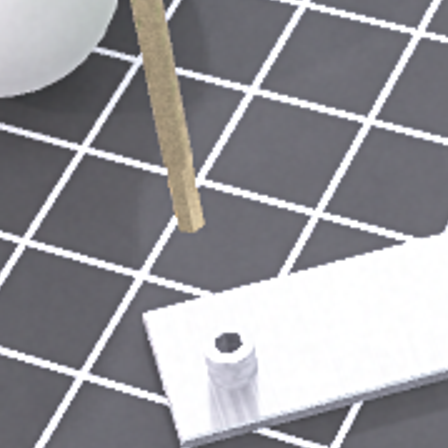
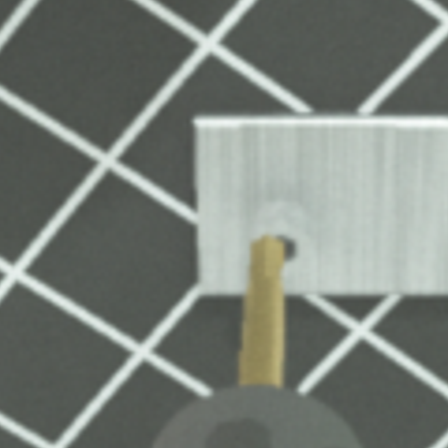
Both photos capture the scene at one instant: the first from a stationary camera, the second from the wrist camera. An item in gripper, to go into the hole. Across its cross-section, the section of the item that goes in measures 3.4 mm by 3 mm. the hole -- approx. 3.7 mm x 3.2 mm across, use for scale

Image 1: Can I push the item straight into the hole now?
No. Swing the item's back end 5° toward the camera, pivoting on its tip. Move the item 1.8 mm right and 7.3 mm toward the camera. Then guide it straight in.
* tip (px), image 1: (190, 224)
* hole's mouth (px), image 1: (228, 342)
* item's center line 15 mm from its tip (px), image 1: (171, 128)
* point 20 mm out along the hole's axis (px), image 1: (208, 233)
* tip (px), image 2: (266, 249)
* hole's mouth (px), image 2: (281, 249)
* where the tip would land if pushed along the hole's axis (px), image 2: (269, 185)
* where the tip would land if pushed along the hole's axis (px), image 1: (204, 298)
